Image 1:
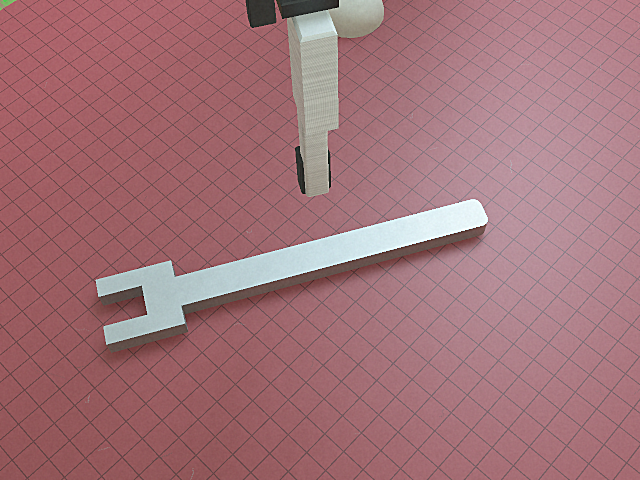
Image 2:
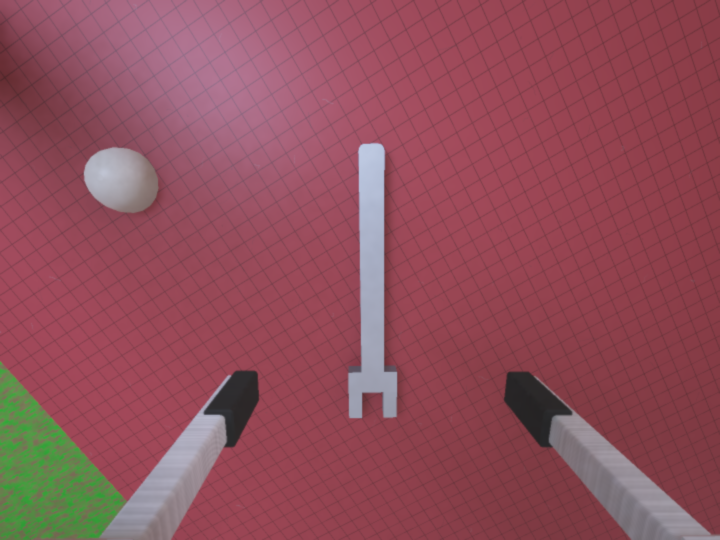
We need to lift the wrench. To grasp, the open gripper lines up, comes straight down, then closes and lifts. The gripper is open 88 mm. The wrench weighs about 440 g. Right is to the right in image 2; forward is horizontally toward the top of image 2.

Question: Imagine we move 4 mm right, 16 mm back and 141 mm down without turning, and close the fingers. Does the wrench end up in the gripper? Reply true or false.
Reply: true

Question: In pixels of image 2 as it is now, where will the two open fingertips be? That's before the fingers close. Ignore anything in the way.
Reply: (320, 306) and (424, 307)

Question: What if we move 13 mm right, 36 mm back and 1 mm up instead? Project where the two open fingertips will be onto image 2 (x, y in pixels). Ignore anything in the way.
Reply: (299, 474) and (531, 473)

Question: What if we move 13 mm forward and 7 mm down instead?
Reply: (262, 343) and (498, 344)

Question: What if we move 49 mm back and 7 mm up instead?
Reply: (261, 519) and (501, 518)

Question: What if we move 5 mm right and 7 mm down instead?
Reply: (278, 375) and (509, 376)
